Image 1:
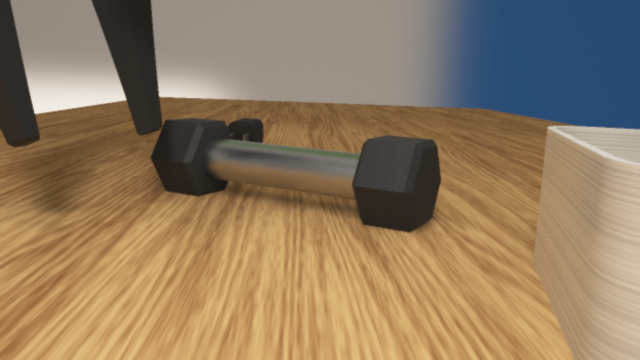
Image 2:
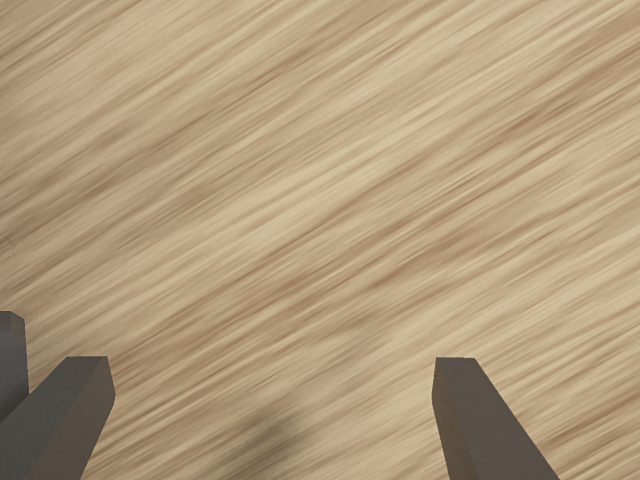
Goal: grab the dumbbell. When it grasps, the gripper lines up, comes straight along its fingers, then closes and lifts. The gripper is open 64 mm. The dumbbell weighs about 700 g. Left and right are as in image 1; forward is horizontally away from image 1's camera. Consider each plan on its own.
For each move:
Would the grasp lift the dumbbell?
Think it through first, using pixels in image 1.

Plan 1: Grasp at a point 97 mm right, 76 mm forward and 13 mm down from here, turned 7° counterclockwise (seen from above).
Open fingertips: [282, 159] and [325, 147]
Their height above the table: 26 mm
Way in: a finger hits the dumbbell at [270, 146].
Answer: No

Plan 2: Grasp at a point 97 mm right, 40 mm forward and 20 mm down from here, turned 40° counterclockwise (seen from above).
Open fingertips: [294, 164] and [314, 184]
Their height above the table: 20 mm
Way in: clear.
The fingers overlap it by 17 mm from their tips.
They meet a corner or a slope.
That's too steep for friction to hold.
Answer: No
